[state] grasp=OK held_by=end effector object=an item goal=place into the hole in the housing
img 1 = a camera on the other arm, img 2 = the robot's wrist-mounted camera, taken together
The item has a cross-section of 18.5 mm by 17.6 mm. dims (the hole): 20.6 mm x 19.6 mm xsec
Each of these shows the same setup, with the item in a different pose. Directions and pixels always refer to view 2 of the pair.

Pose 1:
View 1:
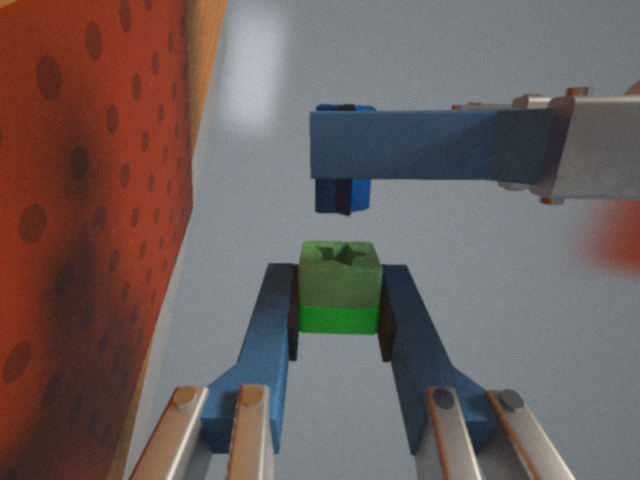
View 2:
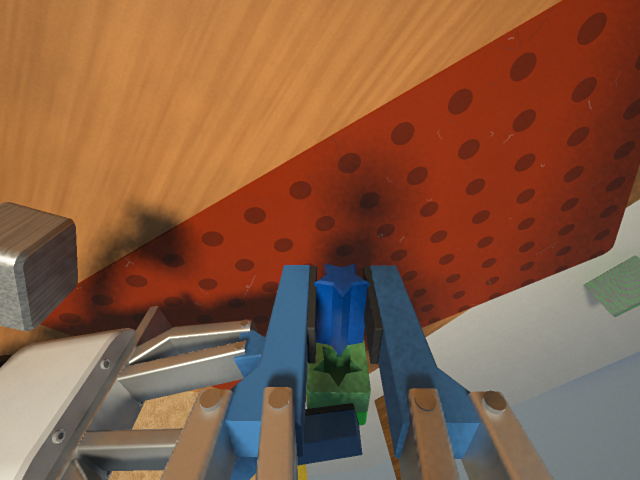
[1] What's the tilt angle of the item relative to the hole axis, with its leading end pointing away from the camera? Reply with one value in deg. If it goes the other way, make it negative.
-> 0
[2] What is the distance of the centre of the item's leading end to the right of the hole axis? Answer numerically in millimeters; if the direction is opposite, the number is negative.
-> 0.0
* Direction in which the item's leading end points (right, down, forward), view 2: [0.00, 0.84, 0.54]

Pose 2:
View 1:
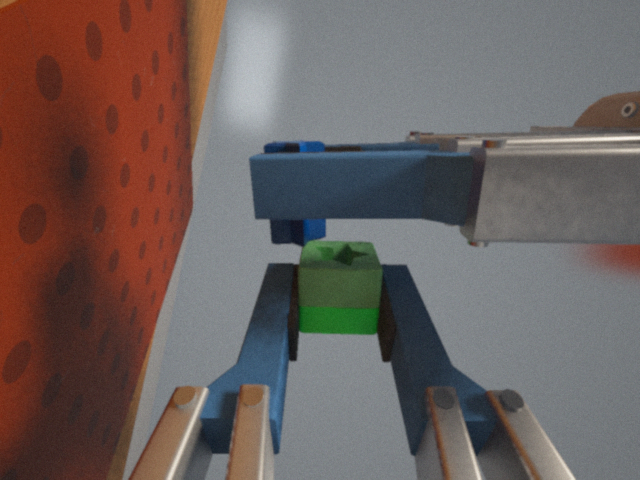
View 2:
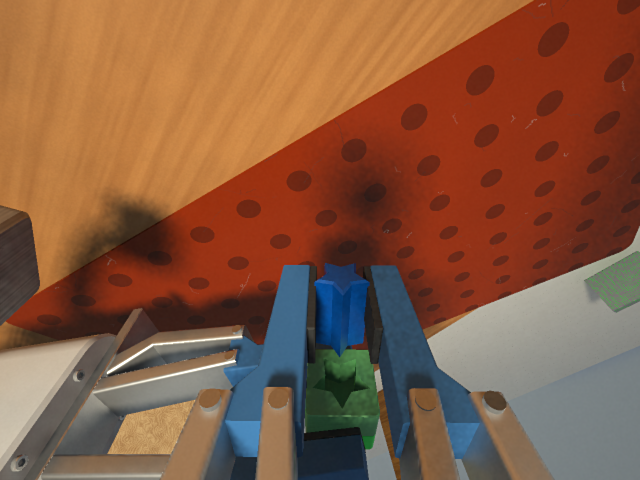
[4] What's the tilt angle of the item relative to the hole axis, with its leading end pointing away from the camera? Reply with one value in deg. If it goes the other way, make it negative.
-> -2
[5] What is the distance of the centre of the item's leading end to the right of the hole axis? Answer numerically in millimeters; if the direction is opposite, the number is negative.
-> -1.8
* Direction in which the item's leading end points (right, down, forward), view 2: [0.00, 0.85, 0.53]

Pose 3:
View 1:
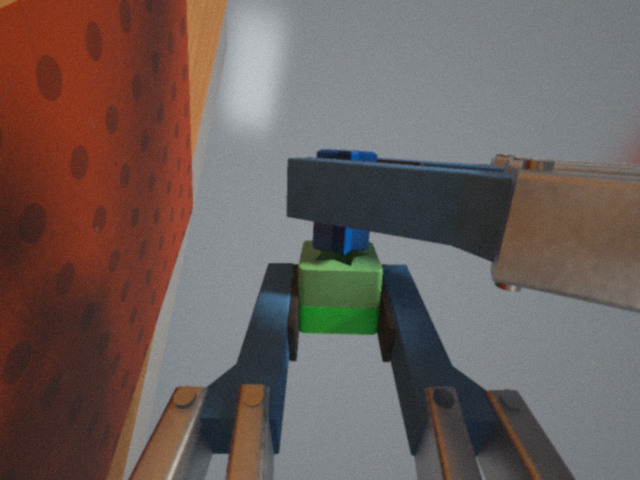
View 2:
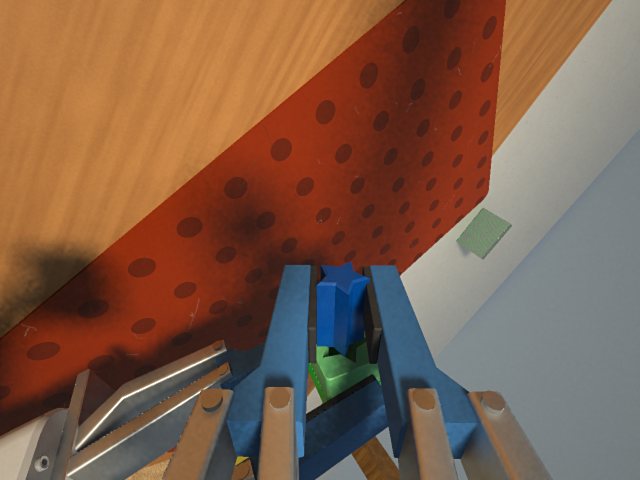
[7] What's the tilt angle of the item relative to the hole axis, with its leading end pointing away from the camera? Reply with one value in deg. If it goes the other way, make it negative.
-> 1
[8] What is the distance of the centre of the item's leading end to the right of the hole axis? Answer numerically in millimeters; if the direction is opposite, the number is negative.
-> -1.7
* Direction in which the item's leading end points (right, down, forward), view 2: [0.00, 0.85, 0.53]
